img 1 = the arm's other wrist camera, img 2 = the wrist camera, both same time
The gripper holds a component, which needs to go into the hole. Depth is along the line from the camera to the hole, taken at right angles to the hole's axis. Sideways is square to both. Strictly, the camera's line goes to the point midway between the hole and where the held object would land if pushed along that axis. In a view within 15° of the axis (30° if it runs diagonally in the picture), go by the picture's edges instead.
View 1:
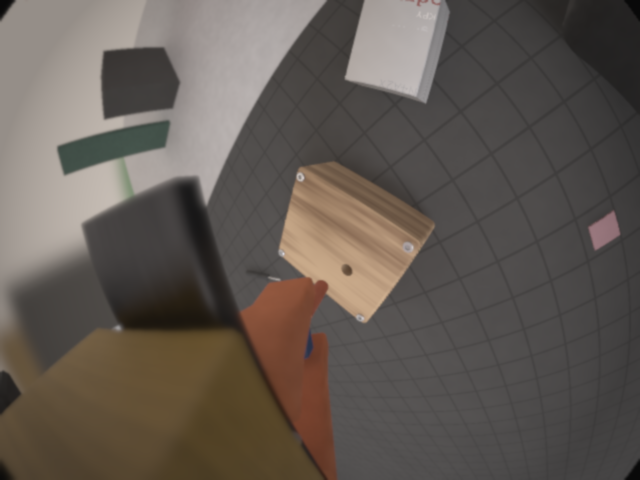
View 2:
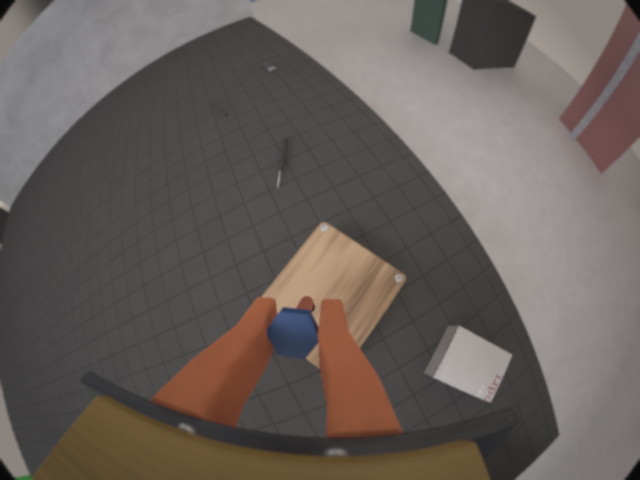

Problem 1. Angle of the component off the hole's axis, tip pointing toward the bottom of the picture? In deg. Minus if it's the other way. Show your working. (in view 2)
Tip at [307, 301]
50 mm back along its center line: [293, 333]
If it were straight, that would be at [290, 289]
The difference has a component of 44.0 px toward the bottom of the picture
At about 2.45 px/mm, that's 44.0 / 2.45 = 18.0 mm
Its rear end leans asin(18.0 / 50) = 21° that way, so its tip points toward the top of the picture
So: -21

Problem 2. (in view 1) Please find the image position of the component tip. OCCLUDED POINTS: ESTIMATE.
[322, 285]

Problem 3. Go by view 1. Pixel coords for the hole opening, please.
[346, 270]

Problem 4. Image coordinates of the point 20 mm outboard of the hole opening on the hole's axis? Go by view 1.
[328, 284]

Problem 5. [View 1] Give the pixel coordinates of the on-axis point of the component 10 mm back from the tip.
[317, 293]

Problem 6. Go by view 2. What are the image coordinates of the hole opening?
[308, 306]

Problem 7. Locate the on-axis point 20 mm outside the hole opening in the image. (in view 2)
[305, 304]

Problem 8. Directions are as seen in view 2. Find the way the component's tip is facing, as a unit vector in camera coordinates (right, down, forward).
[0.06, -0.01, 1.00]

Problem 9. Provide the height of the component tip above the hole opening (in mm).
24.3

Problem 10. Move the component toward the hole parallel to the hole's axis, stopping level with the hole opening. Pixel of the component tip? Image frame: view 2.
[311, 305]

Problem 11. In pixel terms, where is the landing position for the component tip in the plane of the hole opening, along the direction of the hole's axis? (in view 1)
[345, 267]
